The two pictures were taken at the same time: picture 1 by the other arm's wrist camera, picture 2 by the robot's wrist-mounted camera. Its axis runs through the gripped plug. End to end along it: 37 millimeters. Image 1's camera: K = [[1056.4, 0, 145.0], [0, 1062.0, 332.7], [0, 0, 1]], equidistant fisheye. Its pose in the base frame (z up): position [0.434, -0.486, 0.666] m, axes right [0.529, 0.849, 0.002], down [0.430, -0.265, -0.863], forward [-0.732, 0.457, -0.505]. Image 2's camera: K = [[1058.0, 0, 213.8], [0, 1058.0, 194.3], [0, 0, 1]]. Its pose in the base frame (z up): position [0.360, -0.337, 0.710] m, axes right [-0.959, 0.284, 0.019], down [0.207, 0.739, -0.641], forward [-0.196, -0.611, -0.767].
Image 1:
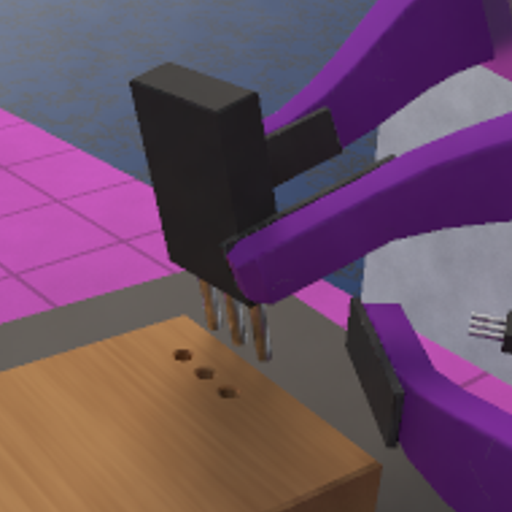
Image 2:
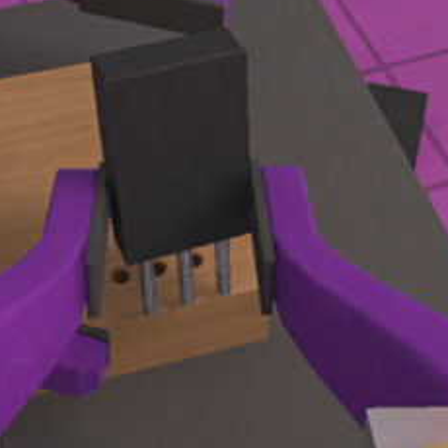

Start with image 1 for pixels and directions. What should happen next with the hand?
Tilt the gripped plug's tail end 11° to the right and 8° further from the camera, pivoting on its tip. Twist it 4° clockwise, as seen from its tail end. Shift the gripped plug 0.0043 m to the left and 0.0062 m nearer to the camera. Then guide it straight in.

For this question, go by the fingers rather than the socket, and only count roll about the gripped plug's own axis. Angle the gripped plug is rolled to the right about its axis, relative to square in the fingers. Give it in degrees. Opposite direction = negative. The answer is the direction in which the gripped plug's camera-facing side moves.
+18
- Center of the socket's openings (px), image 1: [205, 372]
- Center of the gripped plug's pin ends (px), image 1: [239, 341]
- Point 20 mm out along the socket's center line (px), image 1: [210, 229]
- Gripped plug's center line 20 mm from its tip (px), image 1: [215, 212]
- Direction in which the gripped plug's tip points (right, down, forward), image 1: [0.20, 0.78, 0.59]
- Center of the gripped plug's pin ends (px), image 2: [187, 300]
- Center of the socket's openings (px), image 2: [156, 267]
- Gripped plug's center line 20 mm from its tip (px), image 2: [177, 177]
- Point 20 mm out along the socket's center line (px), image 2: [152, 170]
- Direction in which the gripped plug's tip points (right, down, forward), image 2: [0.04, 0.80, 0.60]
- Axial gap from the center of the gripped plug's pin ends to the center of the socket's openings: 0.0012 m
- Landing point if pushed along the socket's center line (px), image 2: [187, 306]
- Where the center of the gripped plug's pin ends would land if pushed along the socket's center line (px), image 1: [239, 349]

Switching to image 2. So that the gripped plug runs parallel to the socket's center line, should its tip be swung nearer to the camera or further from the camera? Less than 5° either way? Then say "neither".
Further

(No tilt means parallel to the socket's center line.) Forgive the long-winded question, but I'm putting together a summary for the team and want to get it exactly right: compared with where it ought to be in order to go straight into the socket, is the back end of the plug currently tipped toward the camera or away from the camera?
Away

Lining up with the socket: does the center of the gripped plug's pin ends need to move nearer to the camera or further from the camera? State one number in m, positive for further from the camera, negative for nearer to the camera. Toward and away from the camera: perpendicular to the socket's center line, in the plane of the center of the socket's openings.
+0.0063
